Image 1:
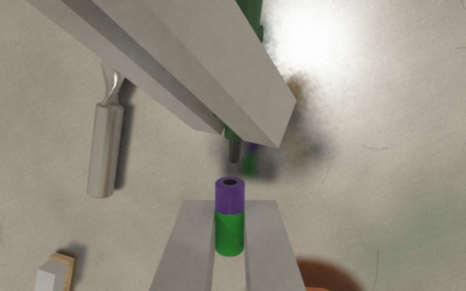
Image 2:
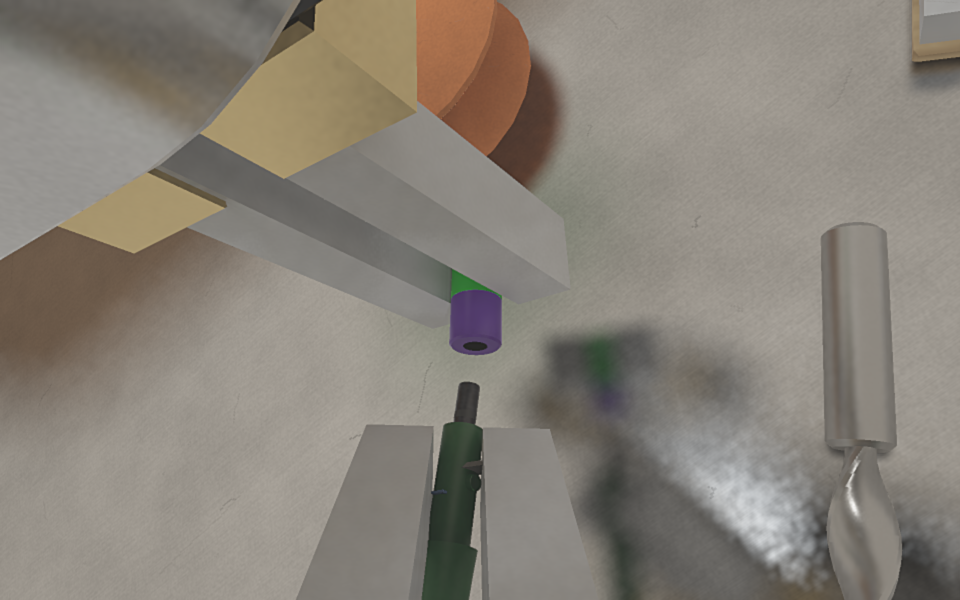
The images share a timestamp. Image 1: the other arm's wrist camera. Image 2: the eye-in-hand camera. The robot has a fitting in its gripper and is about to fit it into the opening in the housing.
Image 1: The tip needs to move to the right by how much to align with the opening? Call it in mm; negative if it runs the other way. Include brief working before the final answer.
Tip at [234, 160], opening at [230, 182]
Gap along the axis ≈ 7.0 mm
Pushed straight in, it lands at [234, 181]
Its miss has a component of 4.0 px to the right
Scale that way ≈ 3.22 px/mm
Offset = 4.0 / 3.22 = 1.2 mm
Final answer: -1.2

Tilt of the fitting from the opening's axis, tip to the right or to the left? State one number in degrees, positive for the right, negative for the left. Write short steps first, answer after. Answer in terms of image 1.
Tip at [234, 160]
30 mm back along its center line: [241, 60]
If it were straight, that would be at [235, 59]
The difference has a component of 5.3 px to the right
At about 3.67 px/mm, that's 5.3 / 3.67 = 1.4 mm
Its tail end leans asin(1.4 / 30) = 3° that way, so its tip points to the left
Final answer: -3

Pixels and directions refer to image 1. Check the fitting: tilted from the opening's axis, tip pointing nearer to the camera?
No

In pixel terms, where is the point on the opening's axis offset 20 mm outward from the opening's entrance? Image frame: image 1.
[230, 119]

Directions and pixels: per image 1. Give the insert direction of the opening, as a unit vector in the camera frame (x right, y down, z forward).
[-0.01, 0.95, 0.31]

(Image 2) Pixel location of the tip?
[469, 385]

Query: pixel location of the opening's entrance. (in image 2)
[475, 346]

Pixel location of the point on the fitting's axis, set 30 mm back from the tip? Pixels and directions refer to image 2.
[444, 567]

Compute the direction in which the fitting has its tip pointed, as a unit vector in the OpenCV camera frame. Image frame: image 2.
[0.12, -0.86, 0.49]

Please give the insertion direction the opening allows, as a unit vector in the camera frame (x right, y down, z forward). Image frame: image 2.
[0.02, -0.90, 0.44]

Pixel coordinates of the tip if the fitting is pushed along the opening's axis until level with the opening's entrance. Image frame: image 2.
[470, 348]

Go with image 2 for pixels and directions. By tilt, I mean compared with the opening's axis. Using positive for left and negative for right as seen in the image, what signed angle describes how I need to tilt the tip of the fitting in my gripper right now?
6°
